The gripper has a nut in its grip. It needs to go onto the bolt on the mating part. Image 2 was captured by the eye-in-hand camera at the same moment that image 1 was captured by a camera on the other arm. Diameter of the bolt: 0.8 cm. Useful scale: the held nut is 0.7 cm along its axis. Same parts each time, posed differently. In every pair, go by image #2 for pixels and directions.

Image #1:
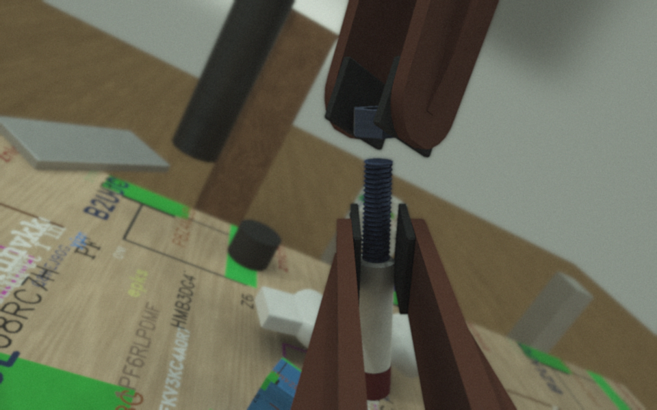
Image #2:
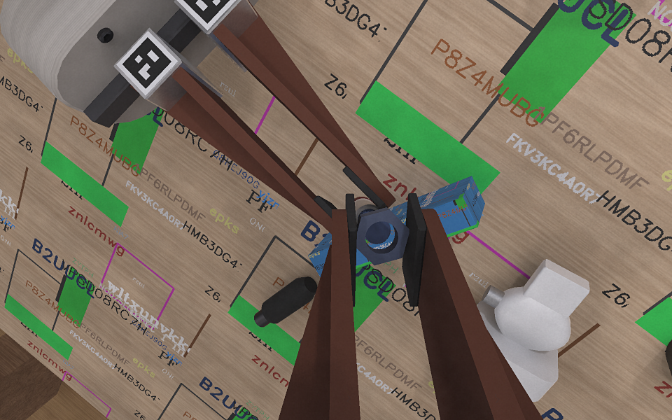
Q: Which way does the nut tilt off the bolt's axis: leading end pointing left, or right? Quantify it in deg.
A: 0.1 degrees left
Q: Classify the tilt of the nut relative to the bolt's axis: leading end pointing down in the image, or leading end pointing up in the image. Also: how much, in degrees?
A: 0.4 degrees up

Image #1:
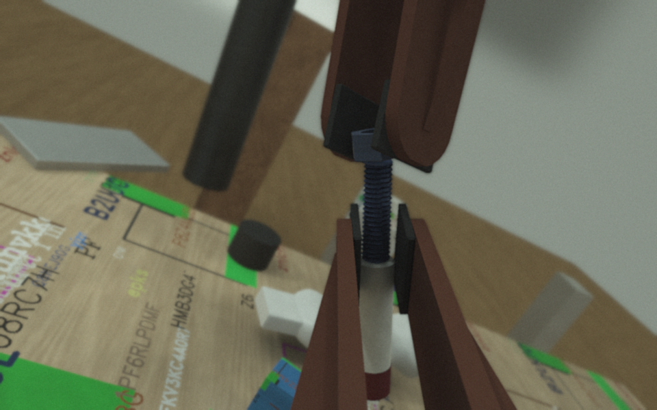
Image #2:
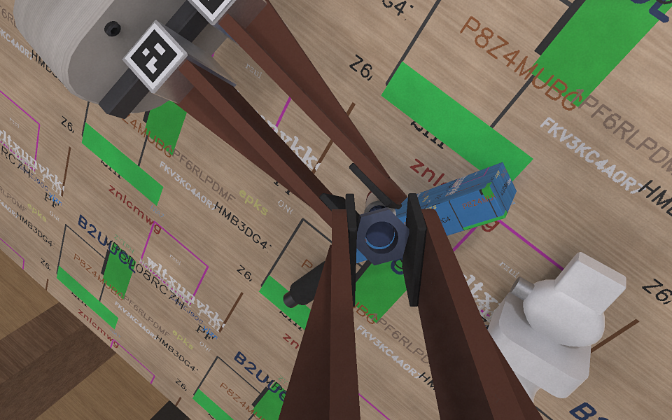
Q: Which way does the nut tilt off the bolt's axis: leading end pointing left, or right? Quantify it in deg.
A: 5.6 degrees left
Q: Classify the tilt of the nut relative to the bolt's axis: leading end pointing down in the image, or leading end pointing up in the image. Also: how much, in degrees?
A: 3.1 degrees down

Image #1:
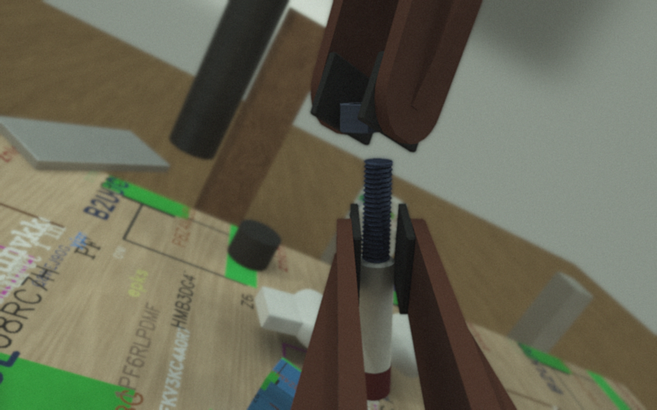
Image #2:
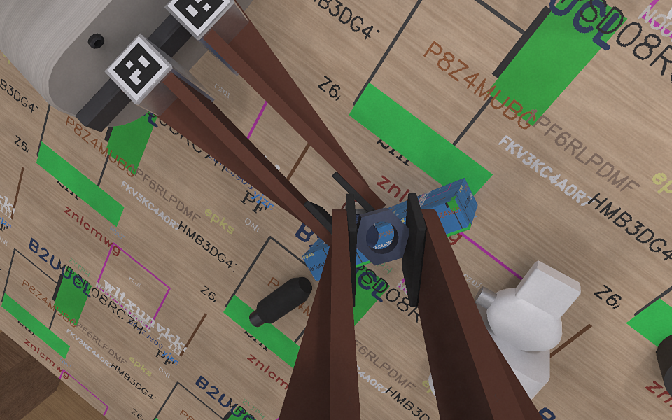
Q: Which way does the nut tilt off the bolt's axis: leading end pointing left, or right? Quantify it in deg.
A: 2.1 degrees left
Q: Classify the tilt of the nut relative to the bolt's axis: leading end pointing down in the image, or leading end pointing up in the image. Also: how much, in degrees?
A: 0.2 degrees up

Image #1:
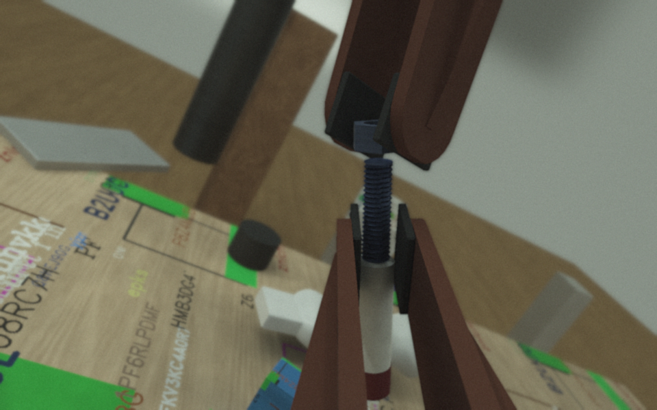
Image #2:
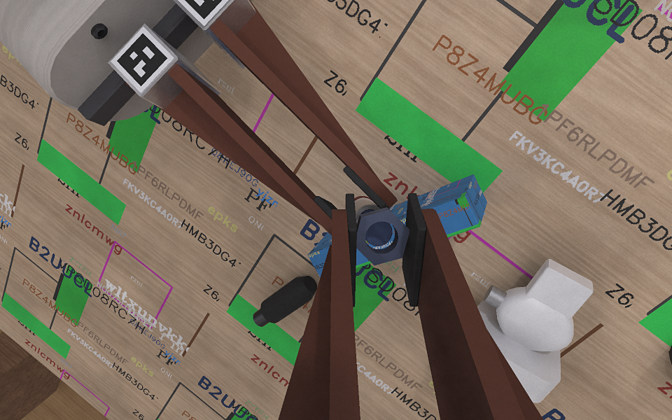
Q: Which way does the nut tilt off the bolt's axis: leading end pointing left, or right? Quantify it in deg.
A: 0.0 degrees
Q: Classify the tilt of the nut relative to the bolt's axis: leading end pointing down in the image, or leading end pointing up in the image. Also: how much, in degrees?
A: 0.0 degrees

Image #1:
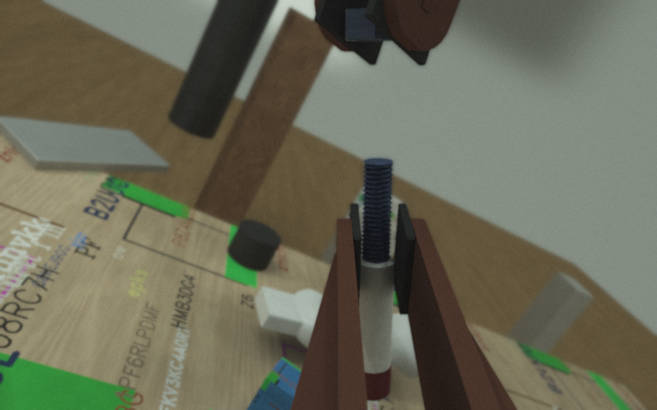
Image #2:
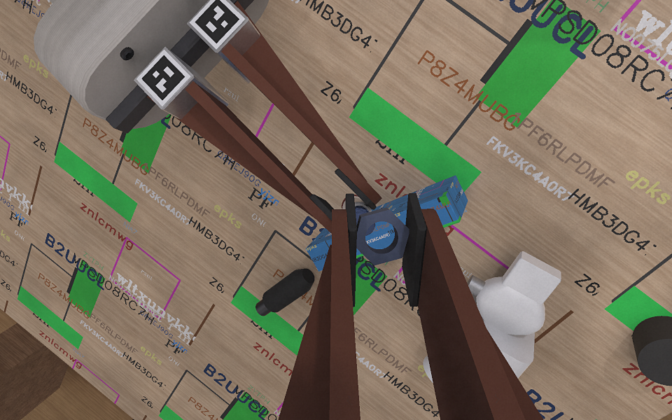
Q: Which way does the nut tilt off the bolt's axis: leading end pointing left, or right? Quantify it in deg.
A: 0.0 degrees
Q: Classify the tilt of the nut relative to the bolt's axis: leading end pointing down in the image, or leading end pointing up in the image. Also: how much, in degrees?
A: 0.0 degrees
